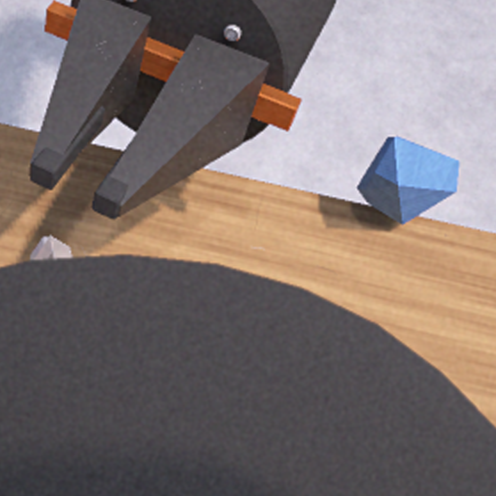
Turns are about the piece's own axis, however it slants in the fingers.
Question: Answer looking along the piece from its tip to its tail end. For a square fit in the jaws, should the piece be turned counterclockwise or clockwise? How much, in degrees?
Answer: Clockwise, 31°
